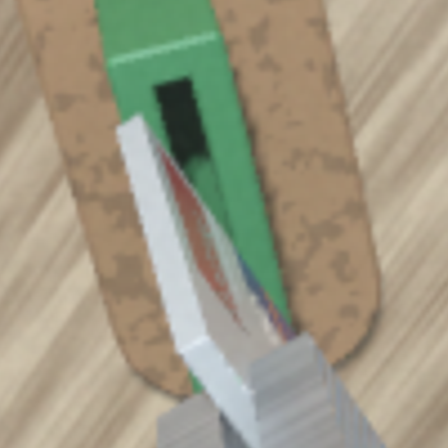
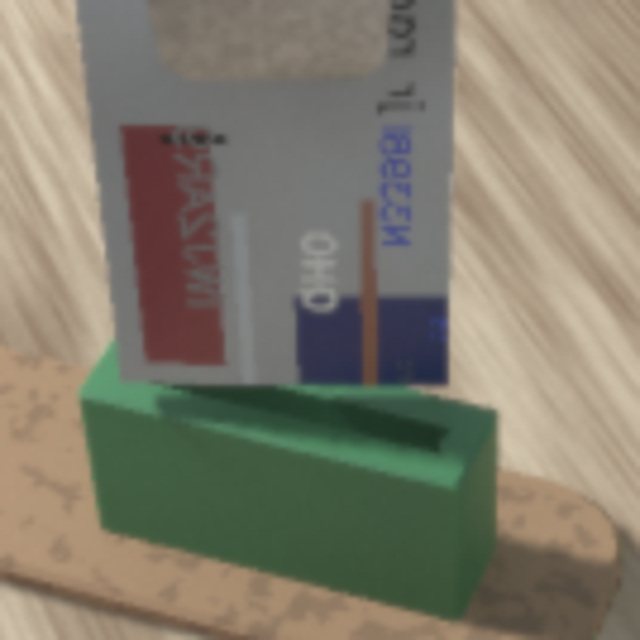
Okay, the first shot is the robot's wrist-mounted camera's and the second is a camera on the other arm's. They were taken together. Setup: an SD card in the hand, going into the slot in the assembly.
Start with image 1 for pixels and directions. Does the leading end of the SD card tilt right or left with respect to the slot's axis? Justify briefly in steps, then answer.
Leading end at (212, 238)
10 mm back along its center line: (234, 303)
If it were straight, that would be at (228, 305)
The difference has a component of 6.0 px right
At about 14.03 px/mm, that's 6.0 / 14.03 = 0.4 mm
Its back end leans asin(0.4 / 10) = 2° that way, so its leading end points left
Final answer: Left
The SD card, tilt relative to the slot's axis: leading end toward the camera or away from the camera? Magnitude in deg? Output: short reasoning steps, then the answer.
If it were straight, the SD card would be seen about 29° from end-on
It's seen about 29° from end-on
Its back end leans 29 - 29 = 0°
Final answer: 0°
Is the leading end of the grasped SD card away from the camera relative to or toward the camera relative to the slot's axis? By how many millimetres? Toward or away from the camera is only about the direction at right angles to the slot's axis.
0.0 mm
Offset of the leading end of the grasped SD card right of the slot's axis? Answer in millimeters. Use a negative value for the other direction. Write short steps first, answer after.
Leading end at (212, 238), slot at (209, 226)
Gap along the axis ≈ 1.9 mm
Pushed straight in, it lands at (209, 226)
Its miss has a component of 0.0 px right
Scale that way ≈ 13.06 px/mm
Offset = 0.0 / 13.06 = 0.0 mm
Final answer: 0.0
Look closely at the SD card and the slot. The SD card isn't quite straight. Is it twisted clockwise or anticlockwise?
anticlockwise
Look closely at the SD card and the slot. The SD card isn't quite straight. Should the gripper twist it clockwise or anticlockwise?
clockwise
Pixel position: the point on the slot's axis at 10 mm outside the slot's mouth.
(225, 291)
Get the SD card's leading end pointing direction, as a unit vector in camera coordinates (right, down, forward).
[-0.04, -0.52, 0.86]
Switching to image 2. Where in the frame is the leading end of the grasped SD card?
(284, 378)
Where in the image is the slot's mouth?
(285, 398)
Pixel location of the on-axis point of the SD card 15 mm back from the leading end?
(275, 195)
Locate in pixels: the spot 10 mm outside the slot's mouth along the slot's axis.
(277, 285)
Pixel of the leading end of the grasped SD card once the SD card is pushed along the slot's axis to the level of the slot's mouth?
(285, 398)
